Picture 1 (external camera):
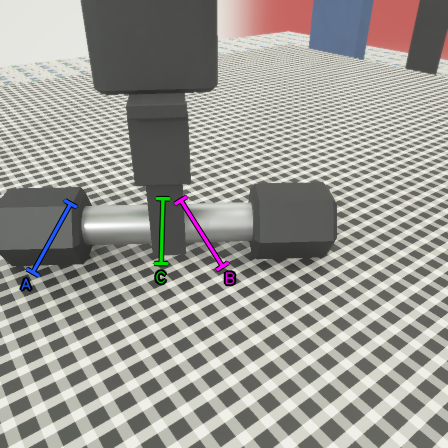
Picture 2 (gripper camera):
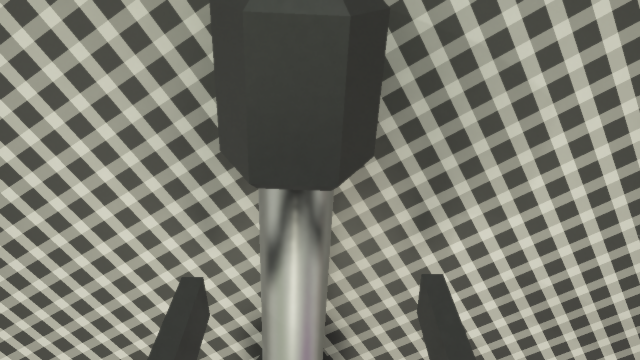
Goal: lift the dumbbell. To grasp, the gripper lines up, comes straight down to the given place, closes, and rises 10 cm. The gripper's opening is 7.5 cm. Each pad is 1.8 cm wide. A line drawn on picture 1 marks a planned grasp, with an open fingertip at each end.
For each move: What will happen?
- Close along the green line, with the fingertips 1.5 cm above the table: It's held firmly, and lifts cleanly.
